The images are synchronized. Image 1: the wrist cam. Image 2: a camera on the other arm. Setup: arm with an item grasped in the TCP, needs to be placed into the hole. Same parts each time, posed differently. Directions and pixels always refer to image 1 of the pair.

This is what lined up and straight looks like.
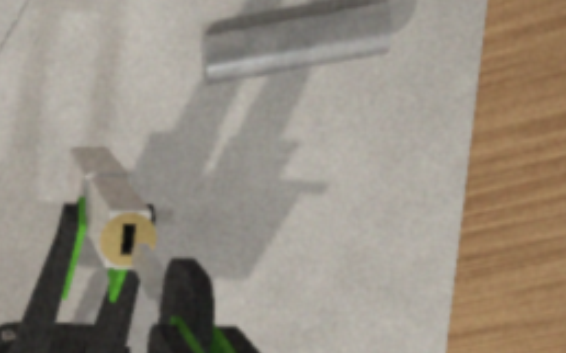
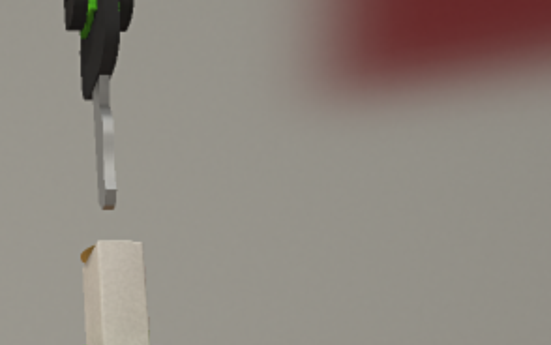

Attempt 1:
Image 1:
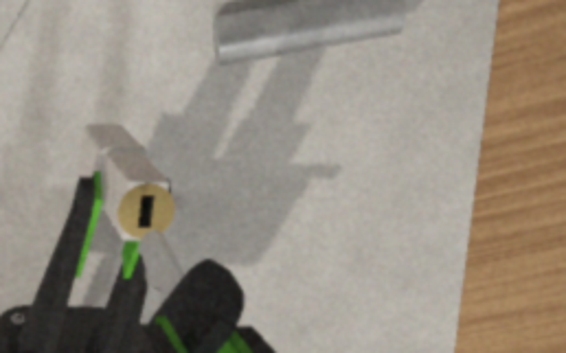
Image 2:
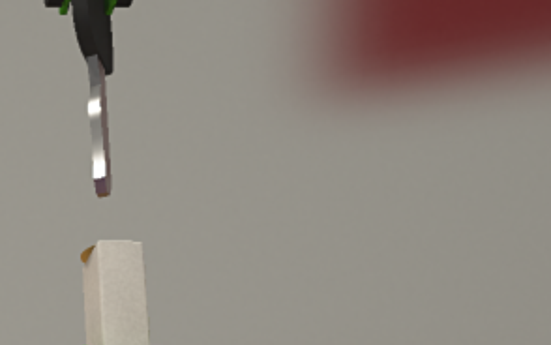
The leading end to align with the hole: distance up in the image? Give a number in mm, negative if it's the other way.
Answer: 3.0
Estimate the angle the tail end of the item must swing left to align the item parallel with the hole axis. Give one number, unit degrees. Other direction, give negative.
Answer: -1.2
